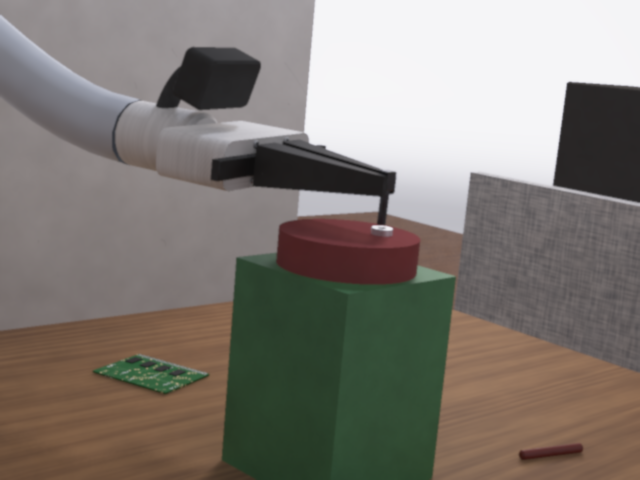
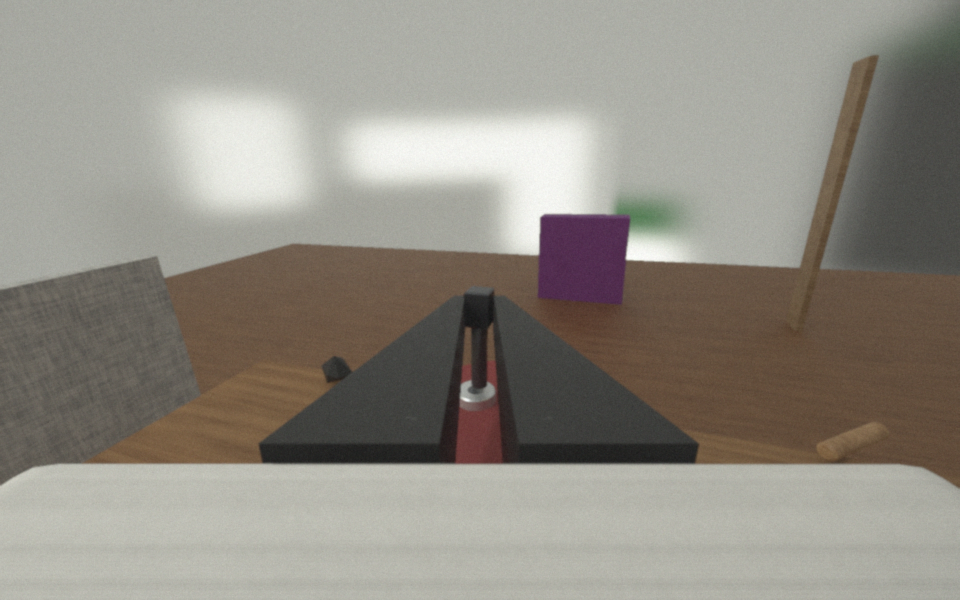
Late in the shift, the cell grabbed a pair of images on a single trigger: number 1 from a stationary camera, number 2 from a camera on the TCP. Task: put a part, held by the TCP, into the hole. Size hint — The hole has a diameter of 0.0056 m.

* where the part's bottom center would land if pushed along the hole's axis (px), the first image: [380, 228]
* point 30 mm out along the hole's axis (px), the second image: [472, 304]
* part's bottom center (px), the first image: [381, 224]
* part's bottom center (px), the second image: [479, 384]
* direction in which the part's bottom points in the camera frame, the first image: [-0.10, 0.97, 0.24]
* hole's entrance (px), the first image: [382, 227]

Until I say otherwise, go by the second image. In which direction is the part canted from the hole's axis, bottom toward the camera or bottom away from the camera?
toward
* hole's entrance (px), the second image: [475, 389]
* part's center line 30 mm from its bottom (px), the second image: [479, 297]
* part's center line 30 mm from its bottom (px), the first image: [387, 174]
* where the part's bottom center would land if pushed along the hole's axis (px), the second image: [479, 390]
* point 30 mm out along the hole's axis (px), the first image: [387, 177]

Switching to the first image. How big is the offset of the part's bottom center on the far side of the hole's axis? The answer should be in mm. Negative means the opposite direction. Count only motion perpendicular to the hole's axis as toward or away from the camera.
-0.9

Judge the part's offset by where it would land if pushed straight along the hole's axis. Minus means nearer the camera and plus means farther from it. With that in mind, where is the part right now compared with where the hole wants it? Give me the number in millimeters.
-0.9 mm
